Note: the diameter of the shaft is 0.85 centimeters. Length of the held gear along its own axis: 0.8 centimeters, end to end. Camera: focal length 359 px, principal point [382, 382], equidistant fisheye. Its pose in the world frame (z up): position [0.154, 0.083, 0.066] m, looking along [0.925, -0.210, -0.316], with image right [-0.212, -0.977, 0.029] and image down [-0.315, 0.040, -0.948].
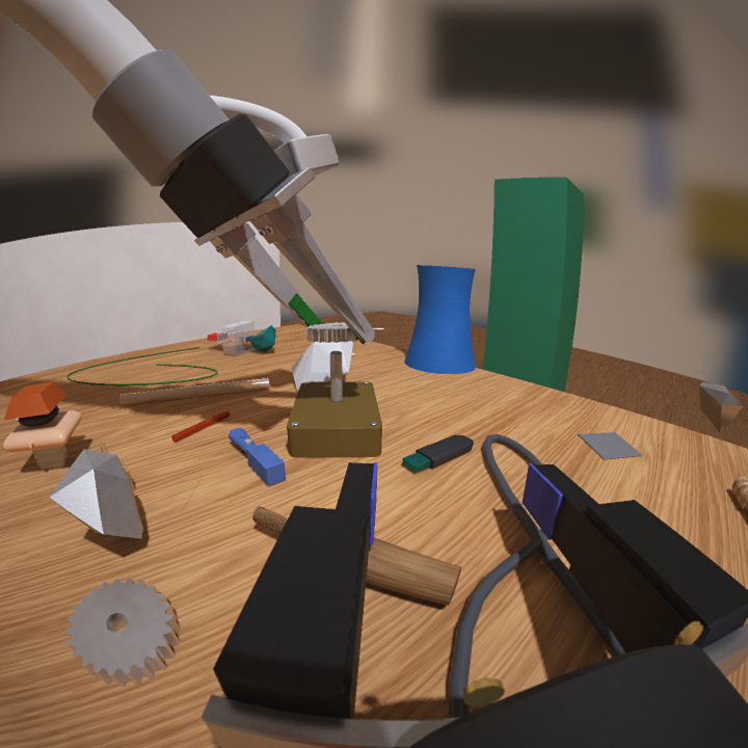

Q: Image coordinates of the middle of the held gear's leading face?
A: [338, 337]

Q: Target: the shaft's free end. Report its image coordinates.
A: [336, 351]

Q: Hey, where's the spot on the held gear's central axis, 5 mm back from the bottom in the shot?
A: [338, 330]

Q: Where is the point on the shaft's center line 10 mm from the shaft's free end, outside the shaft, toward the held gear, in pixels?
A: [336, 337]

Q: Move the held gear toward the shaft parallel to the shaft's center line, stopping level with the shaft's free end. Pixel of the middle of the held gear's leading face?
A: [338, 351]

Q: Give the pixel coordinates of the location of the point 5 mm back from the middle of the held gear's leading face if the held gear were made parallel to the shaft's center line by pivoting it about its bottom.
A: [338, 330]

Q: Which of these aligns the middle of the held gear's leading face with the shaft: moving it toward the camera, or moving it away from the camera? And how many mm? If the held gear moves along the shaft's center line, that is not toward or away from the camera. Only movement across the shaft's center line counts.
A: Can't tell exactly from this view: probably between 5 mm toward and 8 mm away. A closer look or another angle would help.

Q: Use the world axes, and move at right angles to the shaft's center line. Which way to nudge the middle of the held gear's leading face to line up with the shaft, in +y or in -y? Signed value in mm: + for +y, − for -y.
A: 2

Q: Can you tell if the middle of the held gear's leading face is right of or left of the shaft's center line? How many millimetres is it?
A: 2 mm right

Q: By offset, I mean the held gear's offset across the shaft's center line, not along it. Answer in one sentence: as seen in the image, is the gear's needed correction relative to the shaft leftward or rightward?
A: Its needed correction is leftward.

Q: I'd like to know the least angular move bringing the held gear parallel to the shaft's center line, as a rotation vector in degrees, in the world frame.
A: [2, -4, 0]

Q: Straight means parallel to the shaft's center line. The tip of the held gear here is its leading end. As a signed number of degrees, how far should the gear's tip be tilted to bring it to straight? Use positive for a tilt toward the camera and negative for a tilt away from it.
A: -4°

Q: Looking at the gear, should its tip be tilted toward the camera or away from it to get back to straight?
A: away

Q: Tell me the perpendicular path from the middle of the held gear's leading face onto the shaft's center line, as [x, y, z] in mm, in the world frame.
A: [-1.5, 2.0, 0.0]

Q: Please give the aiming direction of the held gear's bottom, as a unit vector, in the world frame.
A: [-0.07, -0.03, -1.00]
